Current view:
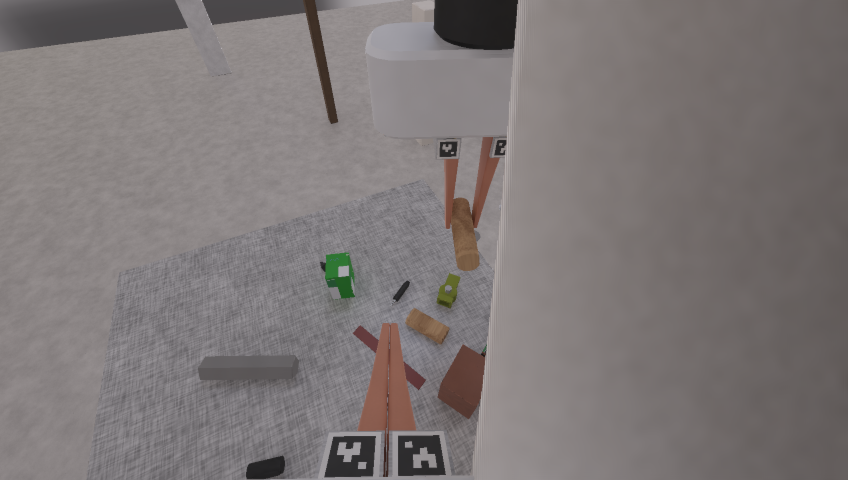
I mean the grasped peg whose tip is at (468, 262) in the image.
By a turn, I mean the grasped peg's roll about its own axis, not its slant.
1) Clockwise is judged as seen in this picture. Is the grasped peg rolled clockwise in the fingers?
No
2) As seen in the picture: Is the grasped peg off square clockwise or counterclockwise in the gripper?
Counterclockwise
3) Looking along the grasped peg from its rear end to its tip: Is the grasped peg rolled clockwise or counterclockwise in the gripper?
Clockwise
